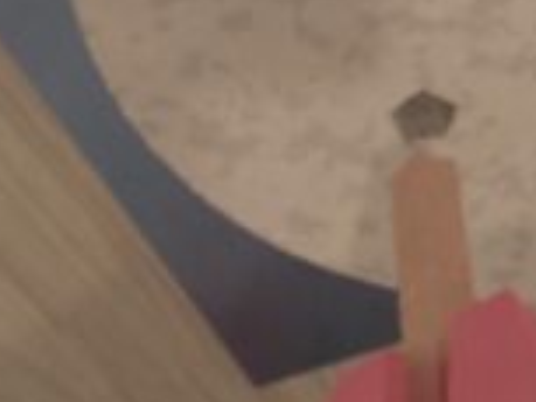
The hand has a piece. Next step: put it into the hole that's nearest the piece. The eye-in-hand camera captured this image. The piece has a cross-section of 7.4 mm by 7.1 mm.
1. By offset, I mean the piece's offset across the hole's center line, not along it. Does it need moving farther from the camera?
Yes.

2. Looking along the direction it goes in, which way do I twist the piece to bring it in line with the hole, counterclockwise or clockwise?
Twist it 16° clockwise.

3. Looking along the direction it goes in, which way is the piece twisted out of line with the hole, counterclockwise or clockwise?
It's twisted 16° counterclockwise out of line.

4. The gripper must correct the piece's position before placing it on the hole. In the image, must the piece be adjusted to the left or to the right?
To the right
